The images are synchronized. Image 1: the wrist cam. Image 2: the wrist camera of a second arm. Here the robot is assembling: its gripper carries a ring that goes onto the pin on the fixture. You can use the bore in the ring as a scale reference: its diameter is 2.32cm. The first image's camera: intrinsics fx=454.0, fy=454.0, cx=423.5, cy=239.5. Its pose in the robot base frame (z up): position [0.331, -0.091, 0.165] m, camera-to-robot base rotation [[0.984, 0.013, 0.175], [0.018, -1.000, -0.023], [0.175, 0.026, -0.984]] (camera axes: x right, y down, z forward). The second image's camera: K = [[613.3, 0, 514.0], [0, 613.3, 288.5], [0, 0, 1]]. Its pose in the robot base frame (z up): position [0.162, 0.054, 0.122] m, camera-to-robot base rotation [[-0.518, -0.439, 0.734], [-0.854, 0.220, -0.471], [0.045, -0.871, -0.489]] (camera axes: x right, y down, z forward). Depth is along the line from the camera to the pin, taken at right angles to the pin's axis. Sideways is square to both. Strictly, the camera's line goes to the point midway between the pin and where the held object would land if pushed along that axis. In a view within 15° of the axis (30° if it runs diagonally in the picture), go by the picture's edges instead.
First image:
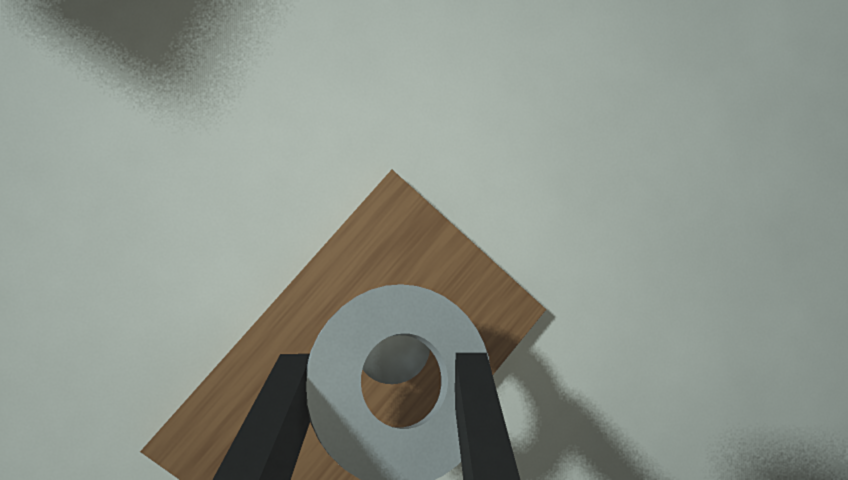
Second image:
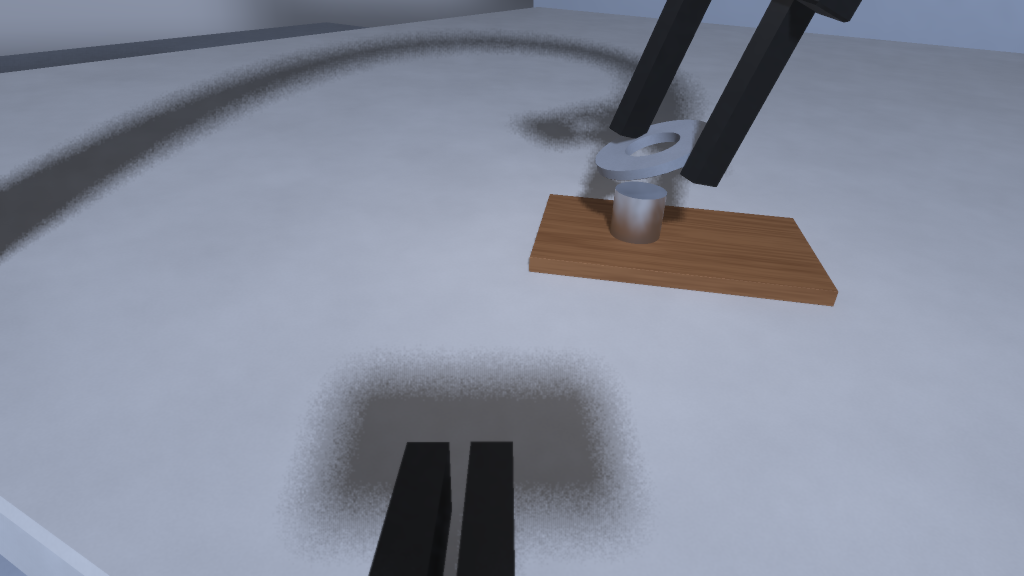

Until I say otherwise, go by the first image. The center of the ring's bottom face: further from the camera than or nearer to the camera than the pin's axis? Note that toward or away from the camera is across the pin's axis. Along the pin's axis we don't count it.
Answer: further
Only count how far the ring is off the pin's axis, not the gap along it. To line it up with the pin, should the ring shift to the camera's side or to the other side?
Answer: the camera's side
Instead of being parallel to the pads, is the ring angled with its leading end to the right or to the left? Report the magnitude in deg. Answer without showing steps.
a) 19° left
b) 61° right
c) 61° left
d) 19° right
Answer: a
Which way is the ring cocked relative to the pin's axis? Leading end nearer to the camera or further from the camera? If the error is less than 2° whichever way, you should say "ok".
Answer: further
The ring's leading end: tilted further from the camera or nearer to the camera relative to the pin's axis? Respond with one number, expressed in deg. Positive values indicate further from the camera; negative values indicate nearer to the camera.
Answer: 14
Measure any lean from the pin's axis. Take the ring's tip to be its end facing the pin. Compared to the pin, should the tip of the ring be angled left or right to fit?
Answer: Right.
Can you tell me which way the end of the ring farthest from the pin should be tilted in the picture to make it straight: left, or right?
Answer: Left
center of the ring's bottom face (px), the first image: (400, 380)
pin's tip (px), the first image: (393, 347)
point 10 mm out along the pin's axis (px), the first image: (397, 356)
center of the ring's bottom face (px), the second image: (654, 153)
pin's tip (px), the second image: (641, 190)
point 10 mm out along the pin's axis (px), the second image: (644, 167)
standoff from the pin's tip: 15 mm
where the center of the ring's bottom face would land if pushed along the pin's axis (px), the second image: (648, 188)
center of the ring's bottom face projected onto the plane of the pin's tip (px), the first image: (394, 362)
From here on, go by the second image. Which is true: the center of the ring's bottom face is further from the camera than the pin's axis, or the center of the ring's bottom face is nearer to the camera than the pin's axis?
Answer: further
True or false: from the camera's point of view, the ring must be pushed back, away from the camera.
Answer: False
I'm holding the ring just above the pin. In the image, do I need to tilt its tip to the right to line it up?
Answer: No
